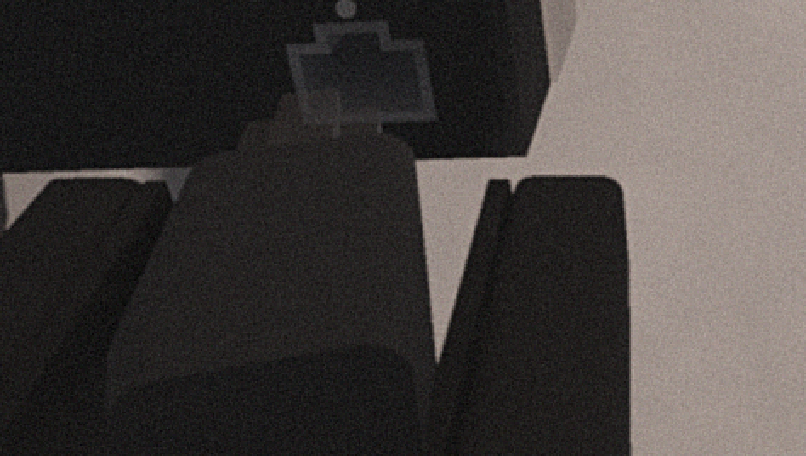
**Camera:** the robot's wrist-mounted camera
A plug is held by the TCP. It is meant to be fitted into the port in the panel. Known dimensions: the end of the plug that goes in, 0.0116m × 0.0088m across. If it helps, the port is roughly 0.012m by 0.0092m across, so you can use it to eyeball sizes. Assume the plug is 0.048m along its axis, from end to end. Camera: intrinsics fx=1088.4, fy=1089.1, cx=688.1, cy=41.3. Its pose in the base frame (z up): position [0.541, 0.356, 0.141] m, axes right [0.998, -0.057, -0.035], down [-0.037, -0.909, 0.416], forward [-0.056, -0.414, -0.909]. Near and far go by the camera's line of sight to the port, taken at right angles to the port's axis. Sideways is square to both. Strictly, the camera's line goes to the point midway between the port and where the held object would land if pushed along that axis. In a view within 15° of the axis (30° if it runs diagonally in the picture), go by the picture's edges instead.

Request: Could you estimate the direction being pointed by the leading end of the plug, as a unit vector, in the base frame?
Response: [-0.31, -0.15, -0.94]
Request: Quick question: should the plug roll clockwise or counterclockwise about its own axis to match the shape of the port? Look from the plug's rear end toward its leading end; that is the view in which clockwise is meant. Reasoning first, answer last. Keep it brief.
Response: Across its leading end, its midline runs from (252, 155) to (382, 138)
Matched to the port, that would run from (252, 157) to (382, 137)
So it's rolled about 2° clockwise
So: counterclockwise
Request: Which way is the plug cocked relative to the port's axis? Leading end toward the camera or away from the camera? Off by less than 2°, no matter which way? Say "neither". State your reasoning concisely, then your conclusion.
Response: Leading end at (318, 147)
30 mm back along its center line: (295, 295)
If it were straight, that would be at (166, 369)
The difference has a component of 107.3 px toward the camera
At about 11.37 px/mm, that's 107.3 / 11.37 = 9.4 mm
Its rear end leans asin(9.4 / 30) = 18° that way, so its leading end points away from the camera
So: away
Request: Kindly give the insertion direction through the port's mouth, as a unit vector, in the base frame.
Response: [0.00, 0.00, -1.00]
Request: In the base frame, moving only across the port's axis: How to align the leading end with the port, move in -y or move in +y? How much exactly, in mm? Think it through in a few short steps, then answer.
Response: Move right ≈ 0.0 mm, along [0.77, -0.64, 0.00]
Move away from the camera ≈ 0.0 mm, along [-0.64, -0.77, 0.00]
y: 0.0 × -0.64 + 0.0 × -0.77 = 0.0 mm
So: 0.0 mm
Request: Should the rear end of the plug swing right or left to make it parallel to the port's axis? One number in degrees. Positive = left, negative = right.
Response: 8
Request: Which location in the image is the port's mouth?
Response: (362, 82)
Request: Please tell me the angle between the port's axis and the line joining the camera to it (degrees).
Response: 32
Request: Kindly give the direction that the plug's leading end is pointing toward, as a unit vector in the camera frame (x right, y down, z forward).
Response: [-0.27, -0.24, 0.93]
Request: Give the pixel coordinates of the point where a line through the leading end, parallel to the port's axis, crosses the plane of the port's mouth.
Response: (362, 82)
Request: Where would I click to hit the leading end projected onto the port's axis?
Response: (318, 147)
